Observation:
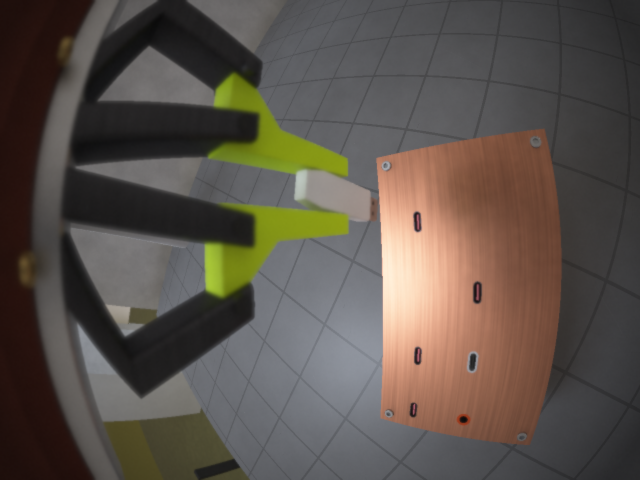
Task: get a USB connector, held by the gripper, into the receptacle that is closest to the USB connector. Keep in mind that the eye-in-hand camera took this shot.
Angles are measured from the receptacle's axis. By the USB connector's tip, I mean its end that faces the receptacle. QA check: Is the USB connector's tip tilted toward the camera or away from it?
The tip is tilted 2.9° toward the camera.

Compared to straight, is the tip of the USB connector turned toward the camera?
Yes

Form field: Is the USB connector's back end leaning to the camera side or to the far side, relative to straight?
The back end leans 2.9° to the far side.

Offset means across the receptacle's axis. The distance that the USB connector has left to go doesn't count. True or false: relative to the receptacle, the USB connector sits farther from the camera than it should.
True

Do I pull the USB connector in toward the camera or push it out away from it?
Pull it in toward the camera, 5 mm.

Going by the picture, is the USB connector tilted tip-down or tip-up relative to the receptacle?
tip-down

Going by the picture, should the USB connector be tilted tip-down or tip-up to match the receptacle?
tip-up

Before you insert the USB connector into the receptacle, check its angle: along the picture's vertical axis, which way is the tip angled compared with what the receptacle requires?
Down

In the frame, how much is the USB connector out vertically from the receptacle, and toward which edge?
1 mm, toward the top edge

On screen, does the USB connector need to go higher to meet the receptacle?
No

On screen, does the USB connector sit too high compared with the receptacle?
Yes
